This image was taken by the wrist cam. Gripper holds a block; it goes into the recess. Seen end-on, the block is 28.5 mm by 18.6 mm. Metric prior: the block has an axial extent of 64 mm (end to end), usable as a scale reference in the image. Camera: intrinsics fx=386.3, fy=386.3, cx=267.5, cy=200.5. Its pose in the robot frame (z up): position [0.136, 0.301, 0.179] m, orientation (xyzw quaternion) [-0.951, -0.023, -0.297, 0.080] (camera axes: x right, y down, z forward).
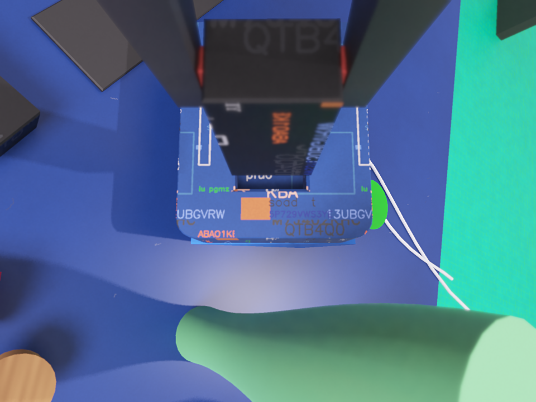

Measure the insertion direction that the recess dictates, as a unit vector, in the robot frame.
[0.57, 0.00, -0.82]

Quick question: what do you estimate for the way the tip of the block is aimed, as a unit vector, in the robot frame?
[0.57, 0.00, -0.82]

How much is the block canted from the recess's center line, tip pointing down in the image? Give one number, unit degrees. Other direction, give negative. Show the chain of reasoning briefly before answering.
Tip at [271, 151]
50 mm back along its center line: [271, 88]
If it were straight, that would be at [273, 88]
The difference has a component of 0.1 px up in the image
At about 3.94 px/mm, that's 0.1 / 3.94 = 0.0 mm
Its back end leans asin(0.0 / 50) = 0° that way
So: 0

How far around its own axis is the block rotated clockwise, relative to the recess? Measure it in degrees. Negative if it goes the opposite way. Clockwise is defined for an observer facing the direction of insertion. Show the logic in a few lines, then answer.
Across its tip, its midline runs from [234, 151] to [308, 151]
Matched to the recess, that would run from [234, 151] to [308, 151]
So it's rolled about 0°
So: 0

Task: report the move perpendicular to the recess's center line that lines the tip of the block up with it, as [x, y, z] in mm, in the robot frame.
[-0.1, 0.0, -0.1]

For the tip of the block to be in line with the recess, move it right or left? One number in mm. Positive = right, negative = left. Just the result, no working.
-0.1
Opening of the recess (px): [270, 165]
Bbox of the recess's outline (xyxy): [234, 142, 306, 188]
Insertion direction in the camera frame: [0.00, 0.17, 0.99]
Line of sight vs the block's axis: 17°
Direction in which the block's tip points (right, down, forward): [0.01, 0.17, 0.99]

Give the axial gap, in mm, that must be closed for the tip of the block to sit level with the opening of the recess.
Can't tell exactly when looking along the axis: roughly 6 to 23 mm. A look from the side would help.
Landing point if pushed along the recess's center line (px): [270, 165]
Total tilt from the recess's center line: 0°
